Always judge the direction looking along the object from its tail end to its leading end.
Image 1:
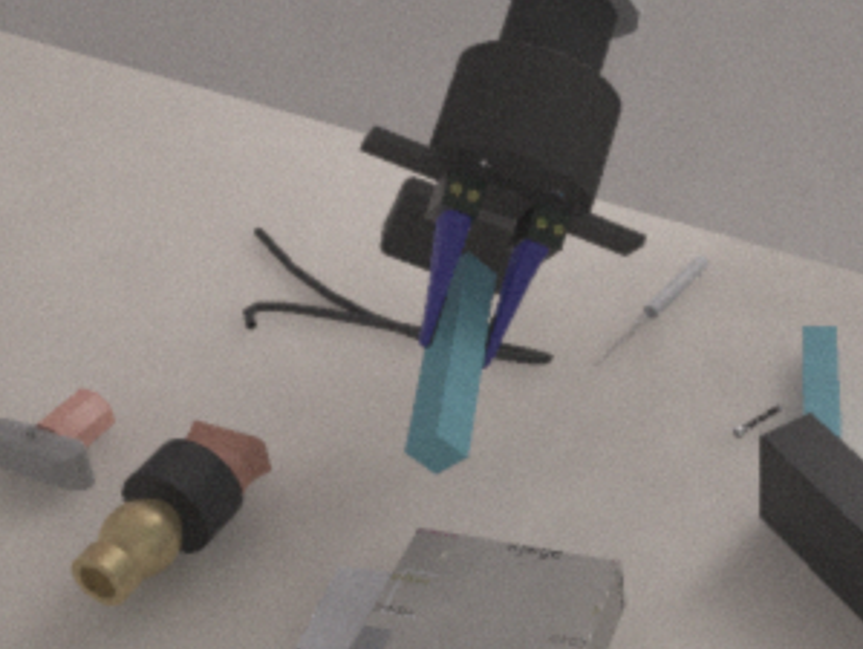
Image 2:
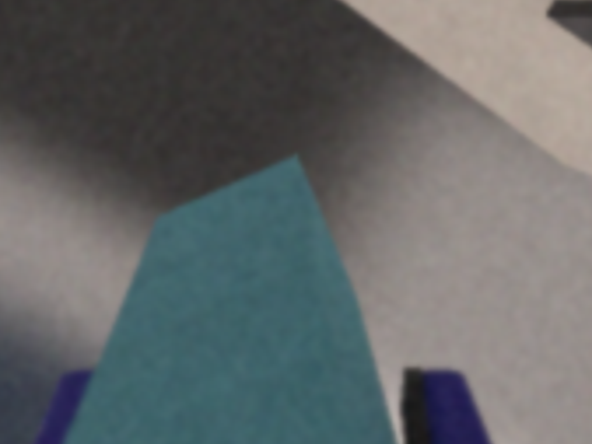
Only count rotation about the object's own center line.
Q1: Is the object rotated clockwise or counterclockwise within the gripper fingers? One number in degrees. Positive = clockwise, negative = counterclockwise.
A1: -23.6
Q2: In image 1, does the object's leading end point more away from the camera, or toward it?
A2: Toward
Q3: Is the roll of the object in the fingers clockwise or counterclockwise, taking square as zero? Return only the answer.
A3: Counterclockwise
